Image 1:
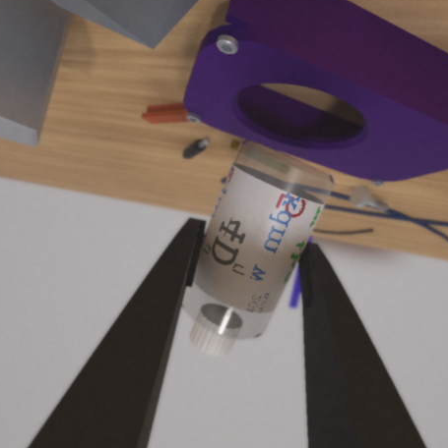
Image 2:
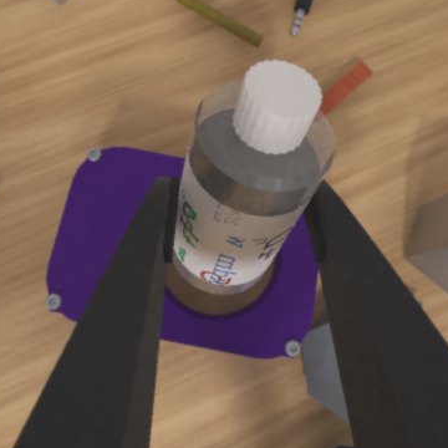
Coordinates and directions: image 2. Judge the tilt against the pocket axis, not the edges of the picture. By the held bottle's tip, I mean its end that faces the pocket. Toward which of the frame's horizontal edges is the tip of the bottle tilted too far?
Toward the bottom edge
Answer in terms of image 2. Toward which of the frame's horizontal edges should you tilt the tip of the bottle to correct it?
Toward the top edge
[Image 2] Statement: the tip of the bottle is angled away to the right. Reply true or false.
false
